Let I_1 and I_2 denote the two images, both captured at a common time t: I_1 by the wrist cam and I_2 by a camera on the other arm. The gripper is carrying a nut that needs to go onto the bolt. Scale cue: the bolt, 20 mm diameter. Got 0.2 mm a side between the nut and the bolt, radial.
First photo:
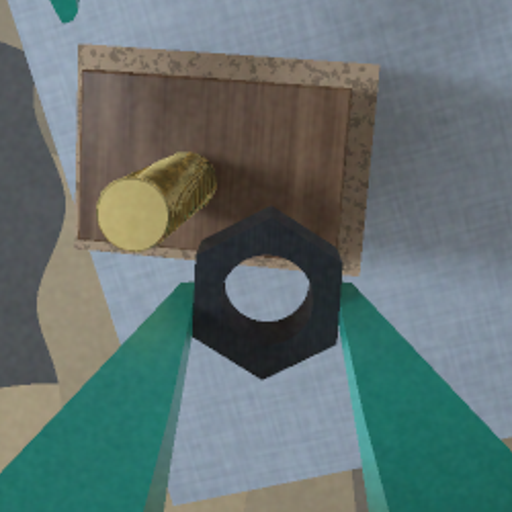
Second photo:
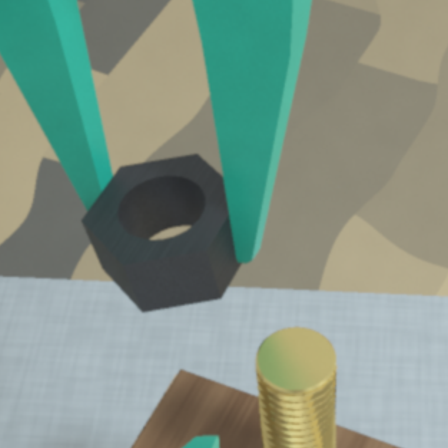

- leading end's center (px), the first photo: (266, 280)
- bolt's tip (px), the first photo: (132, 215)
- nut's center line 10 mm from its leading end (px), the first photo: (266, 292)
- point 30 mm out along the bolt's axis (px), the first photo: (92, 240)
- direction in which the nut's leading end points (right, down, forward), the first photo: [0.00, -0.18, 0.98]
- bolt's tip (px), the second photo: (296, 358)
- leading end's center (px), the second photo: (178, 256)
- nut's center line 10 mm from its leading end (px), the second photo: (168, 228)
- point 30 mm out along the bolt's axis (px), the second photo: (293, 277)
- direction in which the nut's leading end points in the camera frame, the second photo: [0.06, 0.59, 0.81]
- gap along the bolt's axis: 0.0078 m
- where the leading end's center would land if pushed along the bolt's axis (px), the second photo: (182, 277)
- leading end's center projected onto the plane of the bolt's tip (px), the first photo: (270, 272)
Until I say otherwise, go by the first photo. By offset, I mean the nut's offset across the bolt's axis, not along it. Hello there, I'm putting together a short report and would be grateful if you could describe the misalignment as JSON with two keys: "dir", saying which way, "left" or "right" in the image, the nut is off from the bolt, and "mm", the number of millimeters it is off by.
{"dir": "right", "mm": 35.0}
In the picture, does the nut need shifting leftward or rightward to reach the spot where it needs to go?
It needs shifting leftward.
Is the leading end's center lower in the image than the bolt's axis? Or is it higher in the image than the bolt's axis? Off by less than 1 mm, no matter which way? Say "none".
lower
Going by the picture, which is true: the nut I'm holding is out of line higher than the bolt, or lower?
lower
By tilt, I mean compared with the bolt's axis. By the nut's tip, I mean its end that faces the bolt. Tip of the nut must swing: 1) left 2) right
2
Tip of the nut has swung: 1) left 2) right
1
